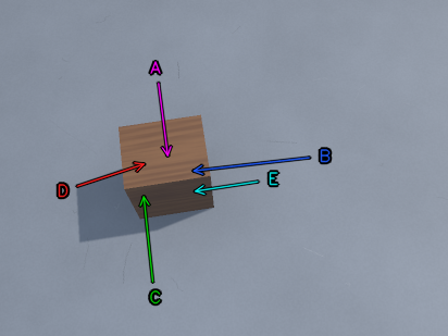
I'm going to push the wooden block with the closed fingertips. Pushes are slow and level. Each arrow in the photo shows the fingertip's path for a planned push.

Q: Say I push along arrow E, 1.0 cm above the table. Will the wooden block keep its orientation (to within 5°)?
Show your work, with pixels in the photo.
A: The push goes from [257, 181] to [195, 191].
In the photo, it goes mostly left.
The center of mass is at [169, 169]. Projected to the push's height, it's at [170, 176].
The push's line passes below the center of mass.
Pushing left, below the center of mass, turns it clockwise.
Answer: No
